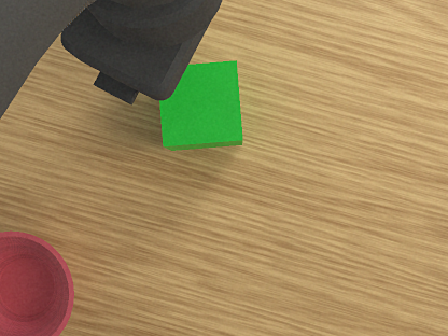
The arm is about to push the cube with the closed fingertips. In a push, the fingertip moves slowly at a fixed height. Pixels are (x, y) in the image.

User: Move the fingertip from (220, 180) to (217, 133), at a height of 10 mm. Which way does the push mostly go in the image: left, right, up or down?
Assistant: up

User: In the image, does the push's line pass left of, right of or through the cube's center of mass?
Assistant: Right of it

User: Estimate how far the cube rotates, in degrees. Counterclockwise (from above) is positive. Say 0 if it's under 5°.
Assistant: 12
